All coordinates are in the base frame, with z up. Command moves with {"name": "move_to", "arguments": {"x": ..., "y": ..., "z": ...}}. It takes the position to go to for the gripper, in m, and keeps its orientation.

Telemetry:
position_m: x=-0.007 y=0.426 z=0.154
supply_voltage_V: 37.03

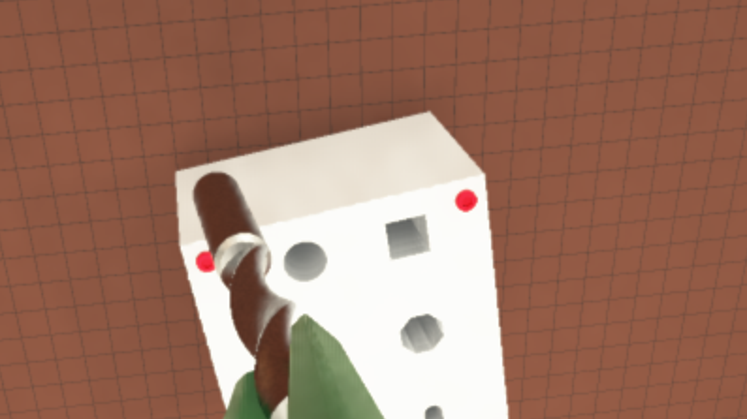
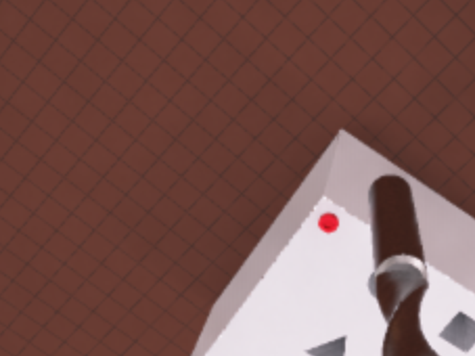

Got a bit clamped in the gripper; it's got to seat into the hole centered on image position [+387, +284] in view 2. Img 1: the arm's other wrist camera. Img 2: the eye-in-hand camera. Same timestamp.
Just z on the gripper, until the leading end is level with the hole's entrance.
{"name": "move_to", "arguments": {"x": -0.007, "y": 0.426, "z": 0.146}}

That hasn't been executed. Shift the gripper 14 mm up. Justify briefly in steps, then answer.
Now at x=-0.007 y=0.426 z=0.154
Move by x=0.000 y=0.000 z=0.014
x: -0.007 + 0.000 = -0.007
y: 0.426 + 0.000 = 0.426
z: 0.154 + 0.014 = 0.168
=> {"name": "move_to", "arguments": {"x": -0.007, "y": 0.426, "z": 0.168}}
